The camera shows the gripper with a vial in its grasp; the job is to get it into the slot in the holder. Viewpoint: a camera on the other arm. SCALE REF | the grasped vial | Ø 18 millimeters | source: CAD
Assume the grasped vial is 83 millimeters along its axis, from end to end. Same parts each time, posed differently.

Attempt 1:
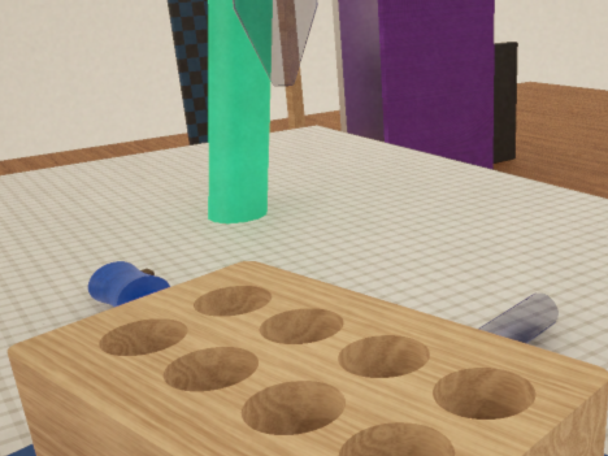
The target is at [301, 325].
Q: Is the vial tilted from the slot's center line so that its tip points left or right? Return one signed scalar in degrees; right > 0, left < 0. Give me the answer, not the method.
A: 0
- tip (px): [283, 85]
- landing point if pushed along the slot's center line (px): [307, 322]
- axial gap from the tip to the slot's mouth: 58.0 mm

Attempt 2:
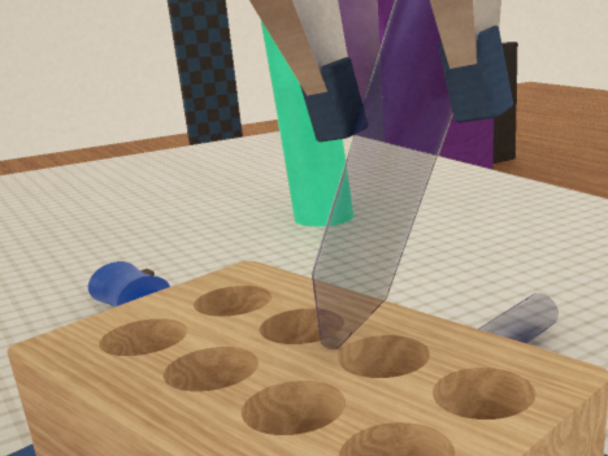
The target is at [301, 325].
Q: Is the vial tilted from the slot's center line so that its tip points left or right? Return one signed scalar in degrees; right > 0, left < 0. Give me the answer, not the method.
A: -20
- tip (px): [329, 344]
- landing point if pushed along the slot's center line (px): [330, 348]
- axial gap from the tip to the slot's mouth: 1.0 mm

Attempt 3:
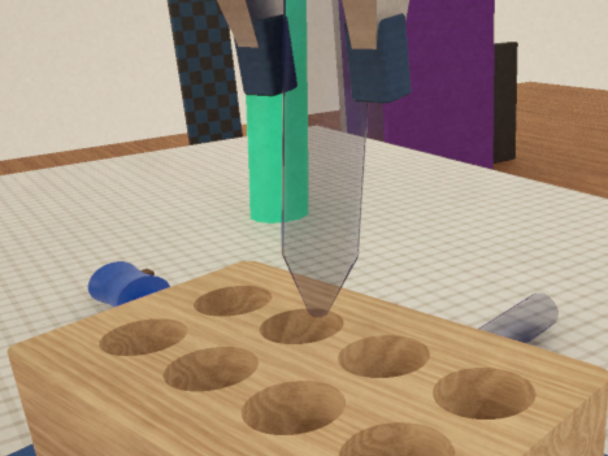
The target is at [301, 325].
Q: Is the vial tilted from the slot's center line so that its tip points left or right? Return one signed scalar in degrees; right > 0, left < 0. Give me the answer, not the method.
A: -6
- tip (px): [318, 313]
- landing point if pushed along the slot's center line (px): [319, 331]
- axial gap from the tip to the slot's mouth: 5.0 mm

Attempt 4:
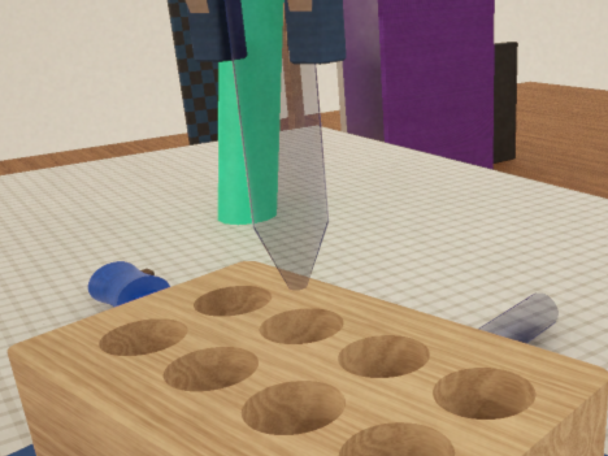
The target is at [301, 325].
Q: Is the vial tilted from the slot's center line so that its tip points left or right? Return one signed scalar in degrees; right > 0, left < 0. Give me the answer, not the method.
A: 0
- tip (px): [297, 286]
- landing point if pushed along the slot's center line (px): [301, 325]
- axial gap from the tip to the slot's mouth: 10.5 mm
